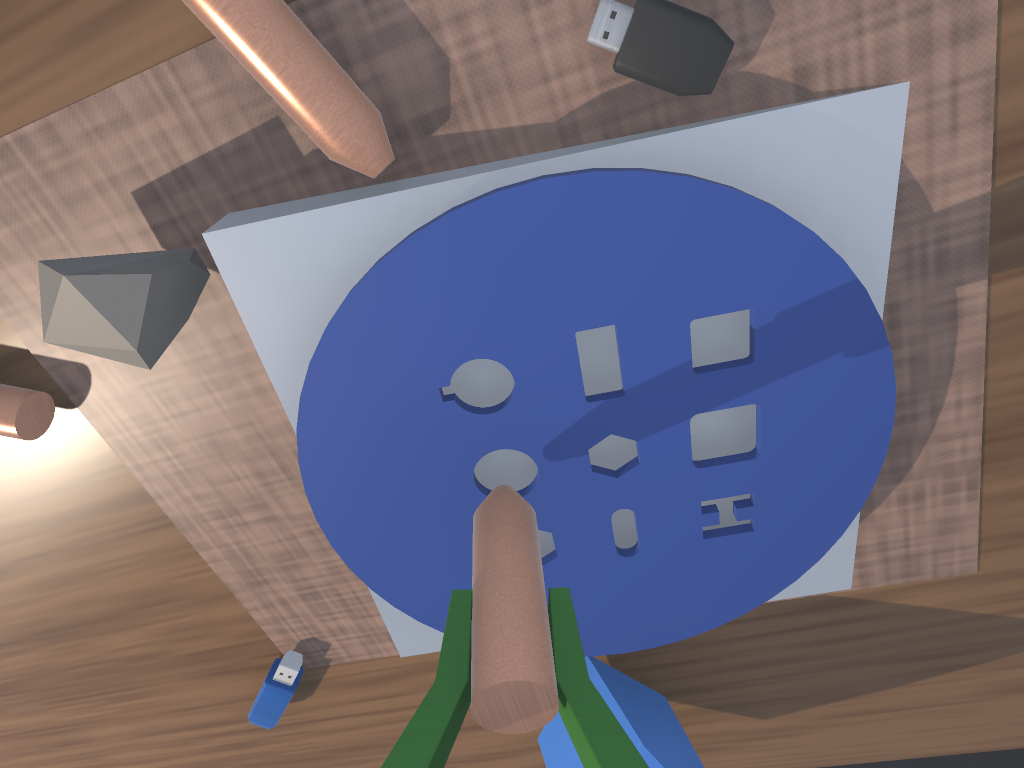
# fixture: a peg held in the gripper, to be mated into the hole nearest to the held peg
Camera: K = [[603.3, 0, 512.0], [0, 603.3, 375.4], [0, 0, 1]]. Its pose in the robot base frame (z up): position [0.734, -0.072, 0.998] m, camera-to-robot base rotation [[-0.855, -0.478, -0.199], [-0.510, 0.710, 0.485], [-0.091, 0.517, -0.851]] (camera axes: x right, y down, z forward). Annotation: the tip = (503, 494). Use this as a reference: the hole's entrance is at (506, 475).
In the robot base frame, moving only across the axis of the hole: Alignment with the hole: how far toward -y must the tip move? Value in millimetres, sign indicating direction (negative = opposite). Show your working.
Move to the right ≈ 0.8 mm, along [-0.85, -0.52, -0.11]
Move away from the viewer ≈ 0.1 mm, along [-0.52, 0.85, 0.02]
y: 0.8 × -0.52 + 0.1 × 0.85 = -0.3 mm
Answer: 0.3
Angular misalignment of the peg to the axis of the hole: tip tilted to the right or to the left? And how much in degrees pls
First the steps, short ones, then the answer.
Tip at (503, 494)
50 mm back along its center line: (513, 680)
If it were straight, that would be at (506, 682)
The difference has a component of 7.2 px to the right
At about 5.61 px/mm, that's 7.2 / 5.61 = 1.3 mm
Its tail end leans asin(1.3 / 50) = 1° that way, so its tip points to the left
Answer: 1° left
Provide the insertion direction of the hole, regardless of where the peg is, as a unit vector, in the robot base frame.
[0.09, 0.08, -0.99]
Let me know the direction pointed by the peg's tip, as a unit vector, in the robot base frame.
[0.10, 0.10, -0.99]
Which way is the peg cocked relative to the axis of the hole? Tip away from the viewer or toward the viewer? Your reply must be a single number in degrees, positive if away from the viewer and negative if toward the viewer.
1
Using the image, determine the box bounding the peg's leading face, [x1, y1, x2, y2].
[490, 485, 515, 504]
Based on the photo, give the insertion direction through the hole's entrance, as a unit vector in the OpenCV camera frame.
[-0.02, -0.50, 0.87]
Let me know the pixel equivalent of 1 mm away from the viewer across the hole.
3.0
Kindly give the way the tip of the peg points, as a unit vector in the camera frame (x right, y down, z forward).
[-0.05, -0.49, 0.87]
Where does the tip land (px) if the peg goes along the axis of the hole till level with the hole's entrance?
(503, 475)
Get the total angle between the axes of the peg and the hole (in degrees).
2
